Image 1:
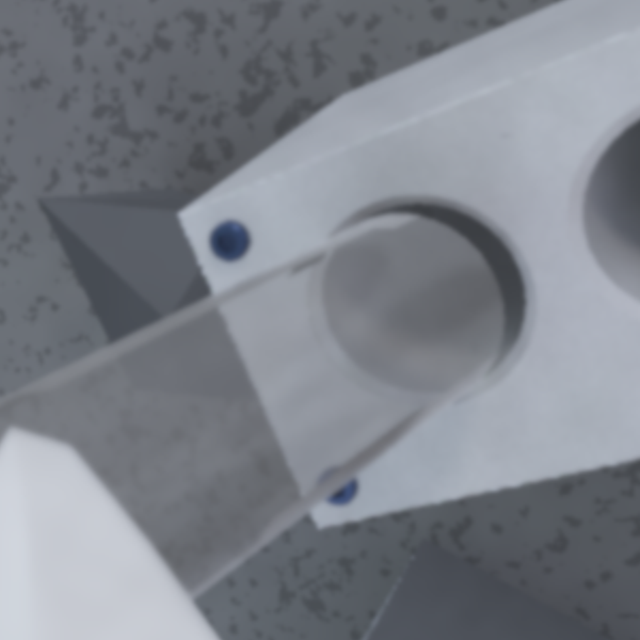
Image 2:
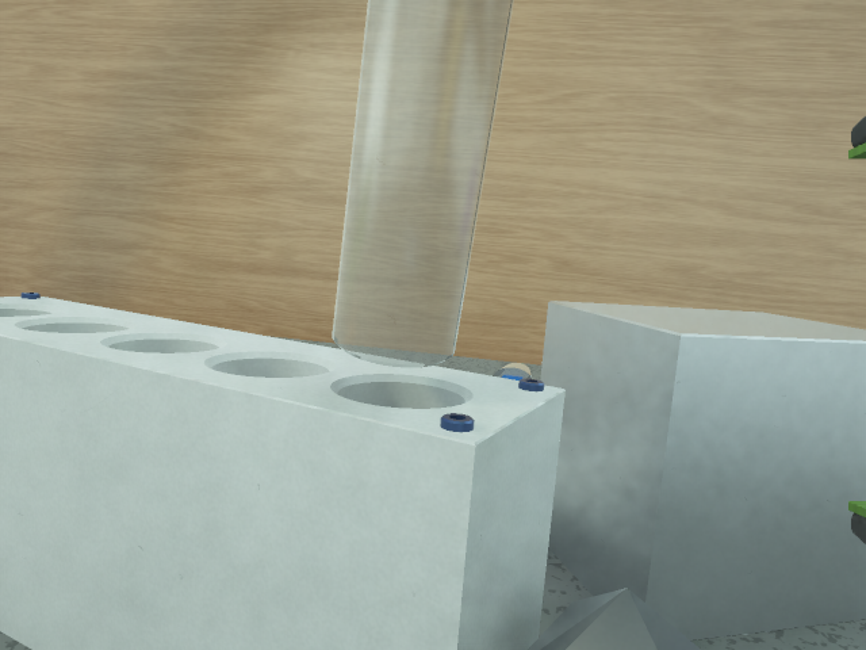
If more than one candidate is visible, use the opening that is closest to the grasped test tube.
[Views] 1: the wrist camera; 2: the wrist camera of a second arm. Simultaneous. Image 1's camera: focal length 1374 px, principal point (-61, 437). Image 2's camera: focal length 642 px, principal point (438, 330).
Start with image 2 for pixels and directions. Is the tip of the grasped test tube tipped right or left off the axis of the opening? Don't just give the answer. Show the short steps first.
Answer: Tip at (393, 346)
50 mm back along its center line: (433, 52)
If it were straight, that would be at (413, 59)
The difference has a component of 19.7 px right
At about 6.06 px/mm, that's 19.7 / 6.06 = 3.3 mm
Its tail end leans asin(3.3 / 50) = 4° that way, so its tip points left
=> Left

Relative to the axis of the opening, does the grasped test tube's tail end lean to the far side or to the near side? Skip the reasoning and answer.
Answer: Near side

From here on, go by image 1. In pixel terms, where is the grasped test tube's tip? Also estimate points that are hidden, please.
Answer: (407, 310)

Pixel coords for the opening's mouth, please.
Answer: (417, 303)

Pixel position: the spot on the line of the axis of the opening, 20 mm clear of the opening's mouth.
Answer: (369, 365)

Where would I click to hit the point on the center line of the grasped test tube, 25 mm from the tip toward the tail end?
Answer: (299, 376)

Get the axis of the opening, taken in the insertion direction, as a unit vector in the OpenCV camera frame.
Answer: [0.52, -0.40, 0.75]

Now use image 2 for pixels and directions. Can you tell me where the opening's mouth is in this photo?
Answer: (402, 389)

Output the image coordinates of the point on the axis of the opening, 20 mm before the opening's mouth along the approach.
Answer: (410, 281)

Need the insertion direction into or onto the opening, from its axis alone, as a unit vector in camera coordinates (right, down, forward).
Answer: [-0.08, 0.99, 0.14]

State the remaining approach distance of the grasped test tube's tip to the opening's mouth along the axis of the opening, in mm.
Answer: 8.0 mm

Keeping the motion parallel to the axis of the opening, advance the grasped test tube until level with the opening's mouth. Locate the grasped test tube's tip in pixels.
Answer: (390, 389)

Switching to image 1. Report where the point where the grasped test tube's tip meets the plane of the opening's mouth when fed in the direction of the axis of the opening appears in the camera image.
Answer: (425, 287)
